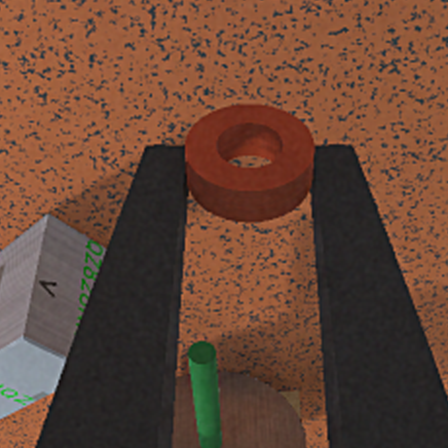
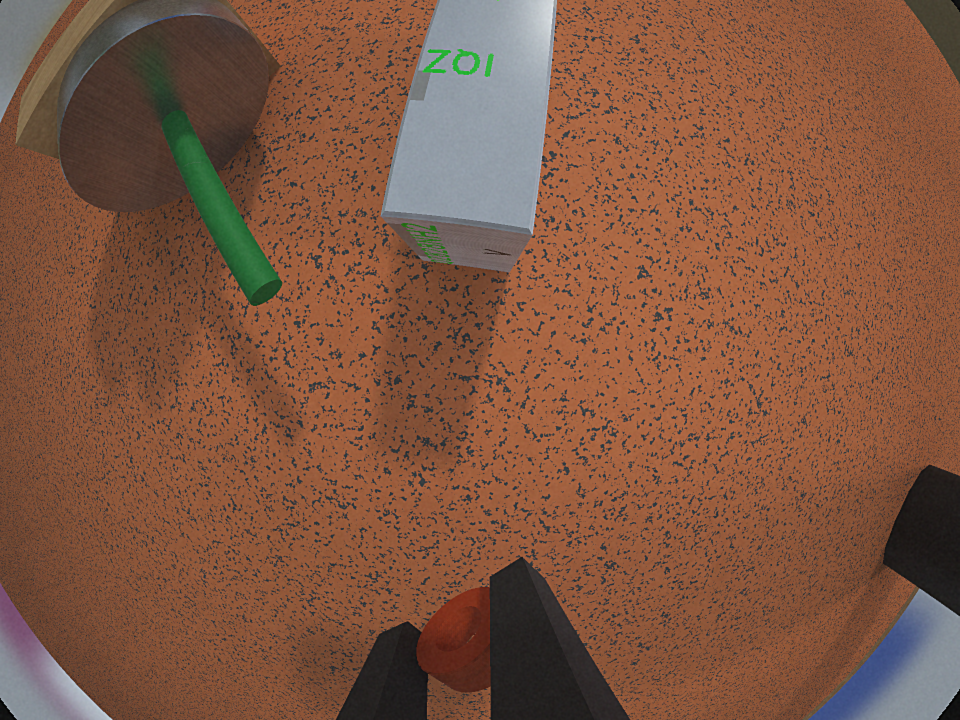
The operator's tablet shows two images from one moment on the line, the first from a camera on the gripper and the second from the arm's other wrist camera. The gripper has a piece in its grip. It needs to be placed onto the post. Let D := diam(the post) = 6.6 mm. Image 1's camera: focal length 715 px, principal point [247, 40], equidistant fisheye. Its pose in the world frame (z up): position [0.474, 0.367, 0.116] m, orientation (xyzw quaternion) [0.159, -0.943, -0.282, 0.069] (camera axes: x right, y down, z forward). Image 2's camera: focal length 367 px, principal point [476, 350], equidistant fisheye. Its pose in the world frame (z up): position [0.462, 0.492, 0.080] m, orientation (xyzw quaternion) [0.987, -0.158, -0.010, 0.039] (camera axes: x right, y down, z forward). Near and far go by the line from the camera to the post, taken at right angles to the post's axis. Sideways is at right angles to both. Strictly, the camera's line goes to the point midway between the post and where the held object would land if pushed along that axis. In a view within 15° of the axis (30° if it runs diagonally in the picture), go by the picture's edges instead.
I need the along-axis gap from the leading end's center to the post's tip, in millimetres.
65.0 mm
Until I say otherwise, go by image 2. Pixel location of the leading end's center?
[457, 628]
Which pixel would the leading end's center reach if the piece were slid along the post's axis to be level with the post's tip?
[205, 334]
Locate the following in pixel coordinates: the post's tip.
[266, 292]
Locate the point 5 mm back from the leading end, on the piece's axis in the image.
[475, 641]
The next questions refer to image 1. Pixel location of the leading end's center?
[249, 177]
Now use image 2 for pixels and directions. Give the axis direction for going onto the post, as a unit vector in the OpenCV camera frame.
[-0.62, -0.79, -0.06]
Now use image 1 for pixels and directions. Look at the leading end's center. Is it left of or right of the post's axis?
right
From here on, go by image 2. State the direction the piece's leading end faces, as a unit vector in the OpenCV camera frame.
[-0.62, -0.79, -0.06]
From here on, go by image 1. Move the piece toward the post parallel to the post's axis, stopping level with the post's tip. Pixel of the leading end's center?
[248, 375]
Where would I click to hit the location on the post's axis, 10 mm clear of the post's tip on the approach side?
[199, 329]
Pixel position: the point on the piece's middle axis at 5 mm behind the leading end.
[249, 155]
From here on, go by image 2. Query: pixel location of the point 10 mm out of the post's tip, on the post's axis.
[297, 339]
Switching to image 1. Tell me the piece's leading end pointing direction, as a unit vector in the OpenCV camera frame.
[0.00, 0.83, 0.56]
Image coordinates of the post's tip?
[202, 352]
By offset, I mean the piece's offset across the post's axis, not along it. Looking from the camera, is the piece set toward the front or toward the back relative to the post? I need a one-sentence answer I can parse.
It is set toward the front.
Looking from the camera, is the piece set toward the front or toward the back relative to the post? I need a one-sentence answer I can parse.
It is set toward the front.
